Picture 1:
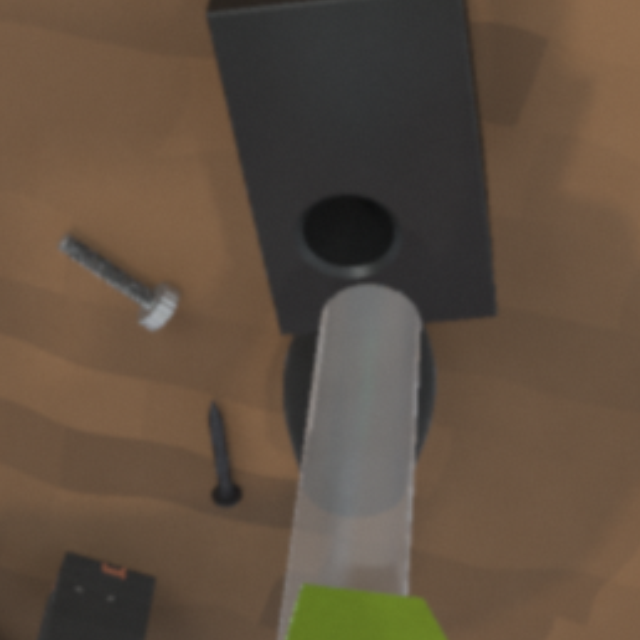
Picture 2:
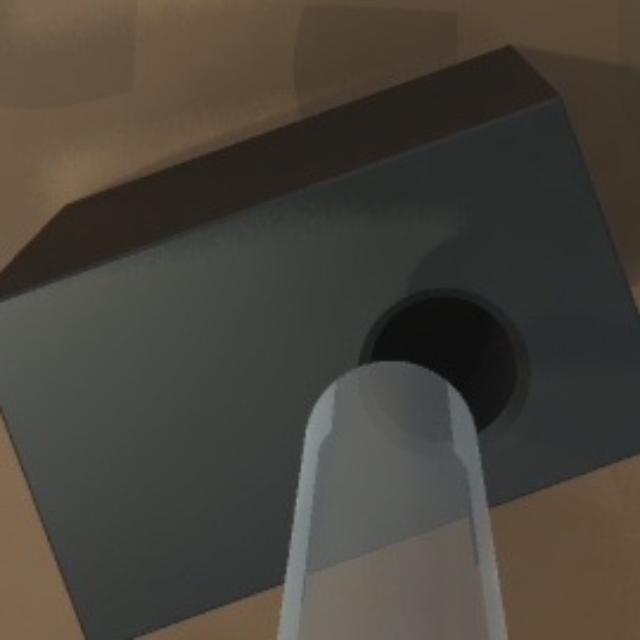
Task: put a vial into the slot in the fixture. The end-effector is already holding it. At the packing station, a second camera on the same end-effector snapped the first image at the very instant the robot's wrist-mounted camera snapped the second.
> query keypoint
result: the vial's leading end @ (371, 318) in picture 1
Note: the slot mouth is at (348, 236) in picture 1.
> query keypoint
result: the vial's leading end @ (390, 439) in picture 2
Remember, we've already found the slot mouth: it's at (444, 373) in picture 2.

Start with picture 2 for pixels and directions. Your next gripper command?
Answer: Move the vial 5.1 mm right and 3.5 mm farther from the camera. Then push it straight in.
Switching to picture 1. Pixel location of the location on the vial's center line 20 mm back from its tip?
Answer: (361, 423)
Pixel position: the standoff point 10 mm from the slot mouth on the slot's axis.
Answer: (345, 279)
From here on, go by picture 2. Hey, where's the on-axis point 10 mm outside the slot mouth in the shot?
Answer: (450, 412)
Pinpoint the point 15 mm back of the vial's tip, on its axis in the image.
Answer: (391, 533)
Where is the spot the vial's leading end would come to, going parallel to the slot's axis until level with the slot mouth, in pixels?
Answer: (385, 342)
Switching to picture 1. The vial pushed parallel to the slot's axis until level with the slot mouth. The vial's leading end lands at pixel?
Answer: (375, 212)
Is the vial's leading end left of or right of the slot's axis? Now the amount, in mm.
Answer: 3.8 mm right
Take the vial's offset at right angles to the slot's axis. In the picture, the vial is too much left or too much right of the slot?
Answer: Too much right
